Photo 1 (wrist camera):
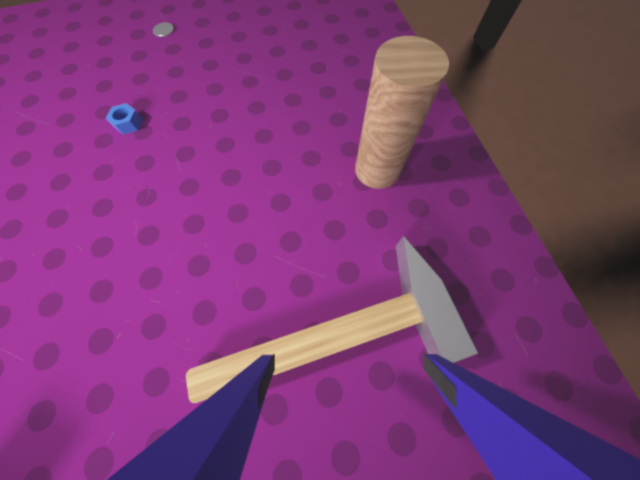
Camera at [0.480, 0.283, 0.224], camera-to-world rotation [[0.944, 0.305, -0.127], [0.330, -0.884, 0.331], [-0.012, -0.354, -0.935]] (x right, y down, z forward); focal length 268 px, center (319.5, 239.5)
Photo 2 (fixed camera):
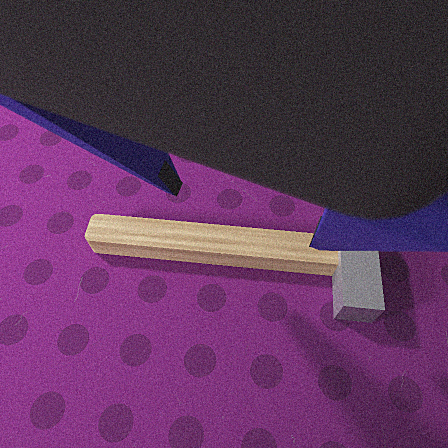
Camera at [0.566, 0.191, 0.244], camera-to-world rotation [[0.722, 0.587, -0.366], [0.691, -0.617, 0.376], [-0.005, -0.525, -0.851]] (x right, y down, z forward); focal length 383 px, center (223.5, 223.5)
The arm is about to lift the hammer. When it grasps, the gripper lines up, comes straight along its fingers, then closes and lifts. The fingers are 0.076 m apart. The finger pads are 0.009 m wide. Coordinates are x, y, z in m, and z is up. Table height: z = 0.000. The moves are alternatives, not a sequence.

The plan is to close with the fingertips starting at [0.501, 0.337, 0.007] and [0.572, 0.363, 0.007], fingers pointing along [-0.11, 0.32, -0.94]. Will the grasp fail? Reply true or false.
false

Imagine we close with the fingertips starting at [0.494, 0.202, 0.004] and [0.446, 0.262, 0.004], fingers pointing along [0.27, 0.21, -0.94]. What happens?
A finger hits the hammer on the way in.

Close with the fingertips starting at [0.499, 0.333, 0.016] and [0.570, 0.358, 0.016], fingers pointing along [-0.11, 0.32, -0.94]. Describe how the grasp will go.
It's held firmly, and lifts cleanly.

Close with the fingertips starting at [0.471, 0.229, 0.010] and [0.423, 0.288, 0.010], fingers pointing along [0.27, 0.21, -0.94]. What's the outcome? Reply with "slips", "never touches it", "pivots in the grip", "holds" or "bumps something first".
pivots in the grip

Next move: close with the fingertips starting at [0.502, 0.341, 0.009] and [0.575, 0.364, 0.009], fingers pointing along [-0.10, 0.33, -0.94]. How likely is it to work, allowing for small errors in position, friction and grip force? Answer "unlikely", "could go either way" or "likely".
likely
